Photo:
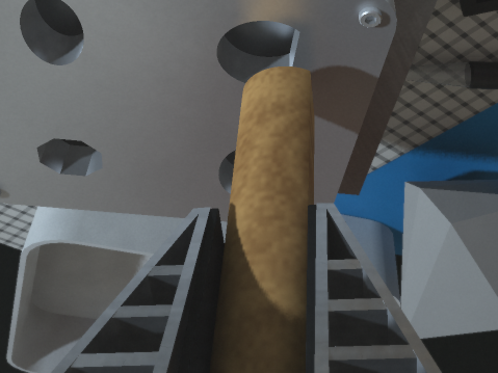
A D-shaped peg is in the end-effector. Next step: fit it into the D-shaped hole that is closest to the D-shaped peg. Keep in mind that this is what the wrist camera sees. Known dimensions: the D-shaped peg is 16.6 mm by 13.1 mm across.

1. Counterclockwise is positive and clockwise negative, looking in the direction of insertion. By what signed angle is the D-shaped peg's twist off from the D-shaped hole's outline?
+13°
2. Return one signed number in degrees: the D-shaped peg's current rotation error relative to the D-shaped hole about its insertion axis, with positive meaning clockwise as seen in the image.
-13
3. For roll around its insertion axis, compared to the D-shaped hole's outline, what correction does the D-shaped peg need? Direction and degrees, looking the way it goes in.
Clockwise 13°
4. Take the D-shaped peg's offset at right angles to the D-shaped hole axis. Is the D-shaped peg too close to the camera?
No.
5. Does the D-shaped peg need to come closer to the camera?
Yes.
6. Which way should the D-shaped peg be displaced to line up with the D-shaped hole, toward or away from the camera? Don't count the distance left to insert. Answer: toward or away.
toward
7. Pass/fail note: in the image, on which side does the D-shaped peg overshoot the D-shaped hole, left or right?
Right
